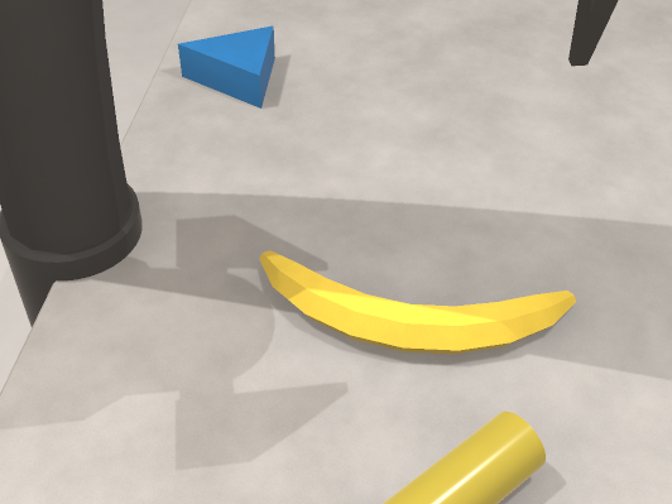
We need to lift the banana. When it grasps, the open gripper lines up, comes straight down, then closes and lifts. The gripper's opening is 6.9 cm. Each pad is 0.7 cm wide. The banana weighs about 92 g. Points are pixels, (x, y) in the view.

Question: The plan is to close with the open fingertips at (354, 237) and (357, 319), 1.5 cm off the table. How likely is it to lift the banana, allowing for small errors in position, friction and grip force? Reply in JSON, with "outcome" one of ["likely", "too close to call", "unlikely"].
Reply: {"outcome": "unlikely"}
